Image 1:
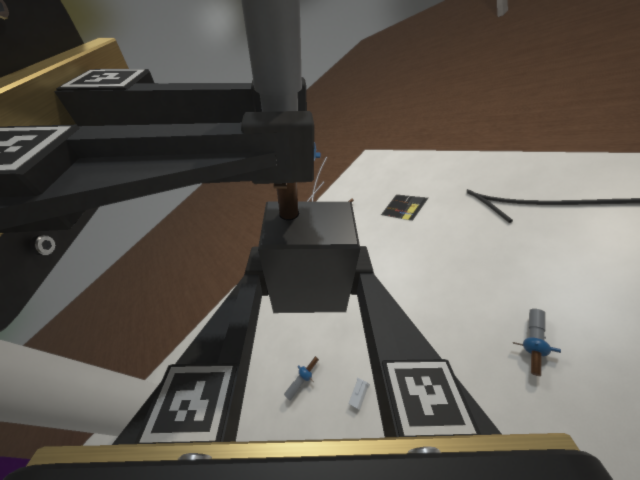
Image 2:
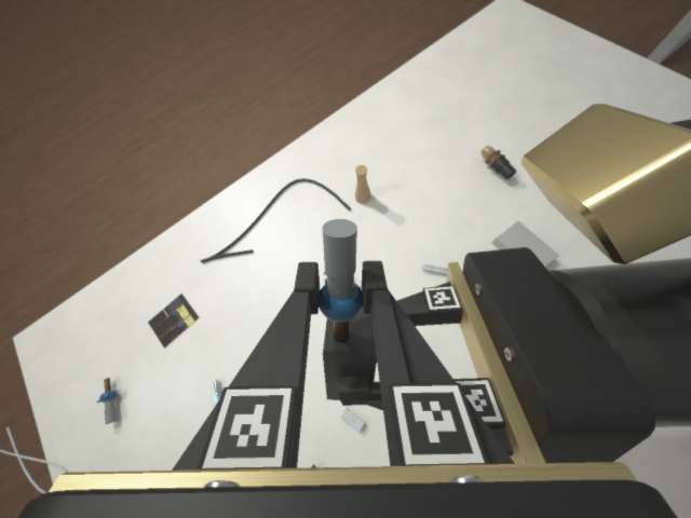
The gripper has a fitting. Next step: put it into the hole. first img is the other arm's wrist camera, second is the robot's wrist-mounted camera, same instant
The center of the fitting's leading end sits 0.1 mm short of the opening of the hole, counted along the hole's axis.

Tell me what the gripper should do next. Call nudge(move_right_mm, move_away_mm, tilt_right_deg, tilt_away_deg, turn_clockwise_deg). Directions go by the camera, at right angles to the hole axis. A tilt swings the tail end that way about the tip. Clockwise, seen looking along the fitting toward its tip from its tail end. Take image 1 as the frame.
nudge(0.0, 0.0, 0, 0, 0)

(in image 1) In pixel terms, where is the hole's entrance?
[289, 213]

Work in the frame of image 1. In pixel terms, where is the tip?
[289, 213]

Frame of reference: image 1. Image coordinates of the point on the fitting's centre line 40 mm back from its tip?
[277, 73]

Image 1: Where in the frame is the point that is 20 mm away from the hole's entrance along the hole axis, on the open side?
[284, 158]

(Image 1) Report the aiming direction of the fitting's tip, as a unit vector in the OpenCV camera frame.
[-0.01, 0.67, 0.74]

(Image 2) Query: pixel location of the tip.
[341, 335]

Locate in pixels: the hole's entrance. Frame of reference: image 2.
[341, 335]

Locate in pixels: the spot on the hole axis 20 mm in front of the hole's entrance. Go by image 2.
[340, 303]

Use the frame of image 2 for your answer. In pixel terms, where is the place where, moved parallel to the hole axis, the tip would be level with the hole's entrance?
[341, 335]

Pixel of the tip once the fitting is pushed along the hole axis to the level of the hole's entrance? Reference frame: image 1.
[289, 213]

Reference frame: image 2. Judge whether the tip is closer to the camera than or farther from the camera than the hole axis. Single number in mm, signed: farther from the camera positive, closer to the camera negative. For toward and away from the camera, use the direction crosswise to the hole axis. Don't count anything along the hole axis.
0.0
